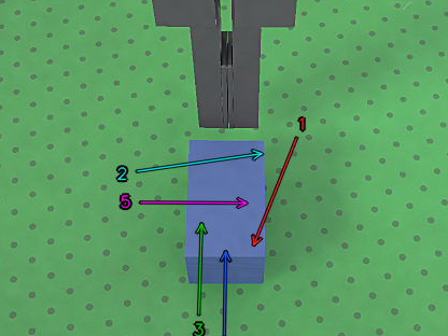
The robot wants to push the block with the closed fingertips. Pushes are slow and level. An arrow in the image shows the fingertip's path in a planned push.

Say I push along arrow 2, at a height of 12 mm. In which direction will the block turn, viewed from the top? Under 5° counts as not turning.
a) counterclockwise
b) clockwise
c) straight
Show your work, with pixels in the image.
The push goes from (137, 171) to (261, 153).
In the image, it goes mostly right.
The center of mass is at (226, 212).
The push's line passes above the center of mass.
Pushing right, above the center of mass, turns it clockwise.
Answer: b
